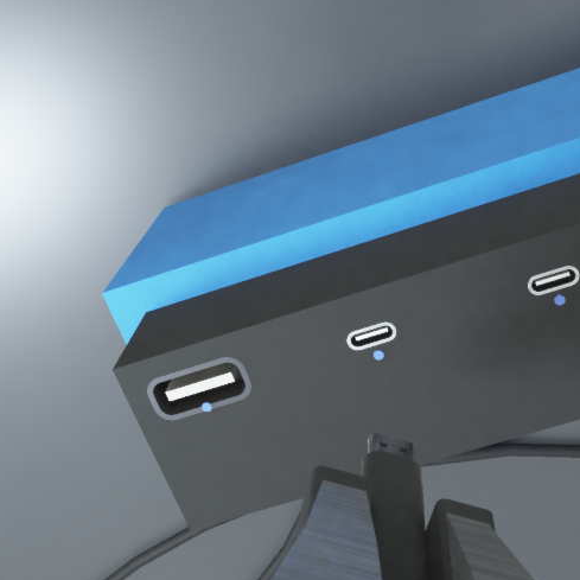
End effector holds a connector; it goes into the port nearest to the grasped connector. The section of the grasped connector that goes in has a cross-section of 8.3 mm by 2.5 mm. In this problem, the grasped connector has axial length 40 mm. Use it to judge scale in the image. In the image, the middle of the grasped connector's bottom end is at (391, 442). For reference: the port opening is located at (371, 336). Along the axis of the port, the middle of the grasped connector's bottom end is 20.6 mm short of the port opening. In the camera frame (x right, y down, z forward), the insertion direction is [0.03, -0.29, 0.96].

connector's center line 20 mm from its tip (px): (391, 517)
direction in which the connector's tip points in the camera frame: [0.03, -0.29, 0.96]
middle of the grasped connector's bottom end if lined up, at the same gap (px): (369, 391)
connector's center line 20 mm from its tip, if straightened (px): (391, 517)
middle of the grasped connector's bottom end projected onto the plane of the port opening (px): (390, 382)
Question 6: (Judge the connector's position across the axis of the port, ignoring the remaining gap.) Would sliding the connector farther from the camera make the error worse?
Yes
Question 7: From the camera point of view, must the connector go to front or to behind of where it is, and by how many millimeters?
To front, 10.1 mm
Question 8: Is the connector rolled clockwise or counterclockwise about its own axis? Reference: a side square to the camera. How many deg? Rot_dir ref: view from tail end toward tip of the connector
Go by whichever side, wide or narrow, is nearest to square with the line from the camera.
clockwise, 17°
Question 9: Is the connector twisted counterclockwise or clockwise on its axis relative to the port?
clockwise
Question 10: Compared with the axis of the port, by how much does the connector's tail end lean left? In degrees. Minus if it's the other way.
0
